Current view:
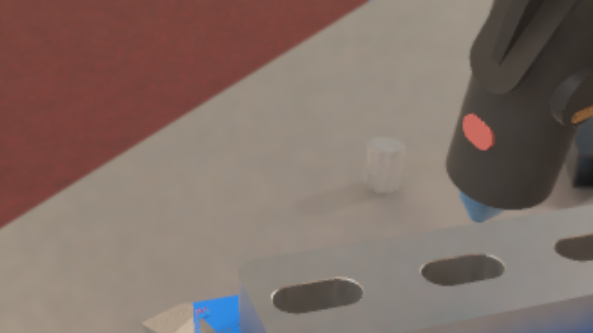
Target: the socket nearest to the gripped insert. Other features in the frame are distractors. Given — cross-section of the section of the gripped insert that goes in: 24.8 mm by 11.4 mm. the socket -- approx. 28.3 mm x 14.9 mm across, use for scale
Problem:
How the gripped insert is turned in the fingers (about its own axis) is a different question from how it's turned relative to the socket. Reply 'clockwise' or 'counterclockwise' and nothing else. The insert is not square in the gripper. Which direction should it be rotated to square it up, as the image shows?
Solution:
counterclockwise

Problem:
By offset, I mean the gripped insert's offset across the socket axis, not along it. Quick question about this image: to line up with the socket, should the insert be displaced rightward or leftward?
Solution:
It should be displaced leftward.

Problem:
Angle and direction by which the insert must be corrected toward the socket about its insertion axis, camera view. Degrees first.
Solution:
18° clockwise

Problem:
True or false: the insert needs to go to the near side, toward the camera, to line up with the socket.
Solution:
False

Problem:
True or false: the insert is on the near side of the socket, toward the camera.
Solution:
True

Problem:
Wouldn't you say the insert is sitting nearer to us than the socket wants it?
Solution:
Yes

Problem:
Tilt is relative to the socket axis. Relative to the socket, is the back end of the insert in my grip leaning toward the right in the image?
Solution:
Yes

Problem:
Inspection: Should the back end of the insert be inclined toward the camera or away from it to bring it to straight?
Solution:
The back end should be inclined 14° away from the camera.

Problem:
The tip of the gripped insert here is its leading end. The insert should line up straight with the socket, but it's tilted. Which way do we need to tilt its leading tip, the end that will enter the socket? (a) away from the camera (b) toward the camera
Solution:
b

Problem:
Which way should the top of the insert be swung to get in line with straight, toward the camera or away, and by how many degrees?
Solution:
Away from the camera, 14°
